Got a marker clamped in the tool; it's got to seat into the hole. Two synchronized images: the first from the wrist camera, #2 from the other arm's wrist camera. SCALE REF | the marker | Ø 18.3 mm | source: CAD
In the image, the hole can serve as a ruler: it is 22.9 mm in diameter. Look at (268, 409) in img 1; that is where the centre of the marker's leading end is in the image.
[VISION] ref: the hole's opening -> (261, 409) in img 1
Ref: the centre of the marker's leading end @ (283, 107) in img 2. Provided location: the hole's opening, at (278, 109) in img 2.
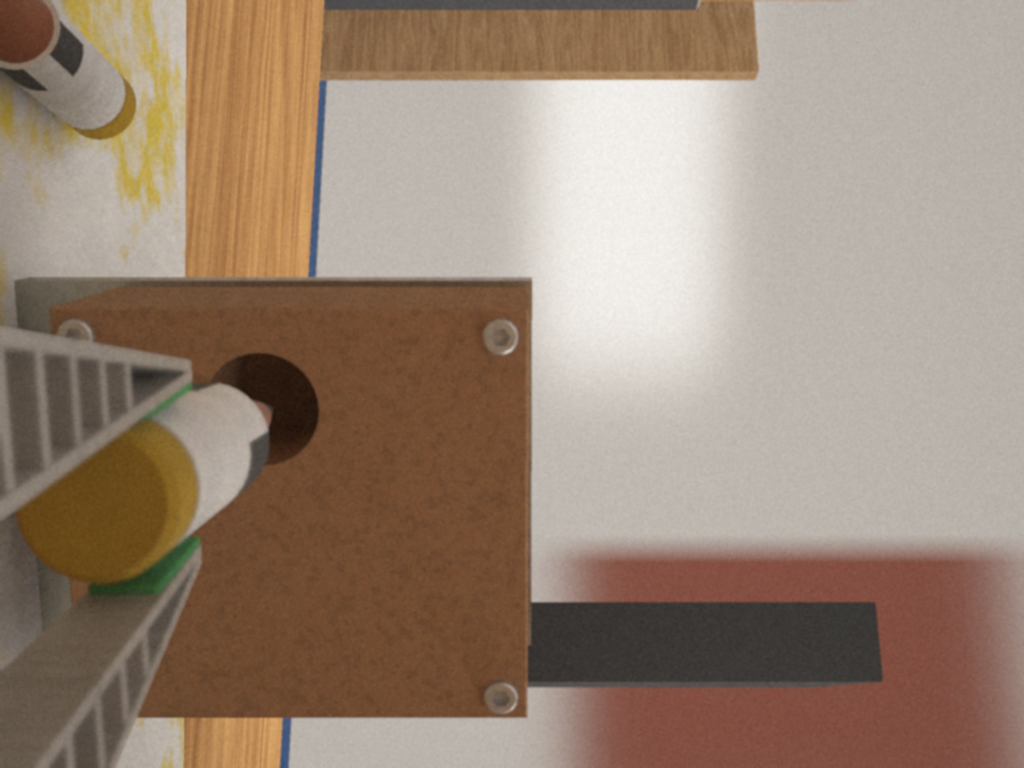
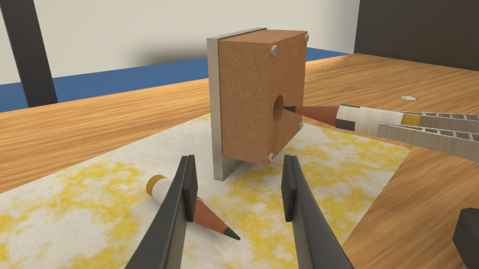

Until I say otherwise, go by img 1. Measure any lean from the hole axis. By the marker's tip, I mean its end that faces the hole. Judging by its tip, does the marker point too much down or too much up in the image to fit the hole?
down

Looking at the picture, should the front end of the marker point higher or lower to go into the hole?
higher

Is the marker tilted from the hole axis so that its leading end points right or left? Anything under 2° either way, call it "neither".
neither

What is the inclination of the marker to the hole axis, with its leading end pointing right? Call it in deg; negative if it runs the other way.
-0.7

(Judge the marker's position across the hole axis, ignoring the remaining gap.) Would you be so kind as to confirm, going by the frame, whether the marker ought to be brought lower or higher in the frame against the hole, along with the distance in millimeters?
Lower, 1.0 mm

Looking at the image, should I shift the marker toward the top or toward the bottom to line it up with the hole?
Shift it toward the bottom of the image.
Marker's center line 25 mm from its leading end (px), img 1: (238, 426)
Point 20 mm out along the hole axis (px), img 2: (303, 112)
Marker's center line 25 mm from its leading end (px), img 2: (314, 112)
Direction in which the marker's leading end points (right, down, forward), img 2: [-0.83, -0.19, 0.52]
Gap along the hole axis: 4.8 mm
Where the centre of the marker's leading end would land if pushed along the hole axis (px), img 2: (278, 106)
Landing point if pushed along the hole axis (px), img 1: (273, 404)
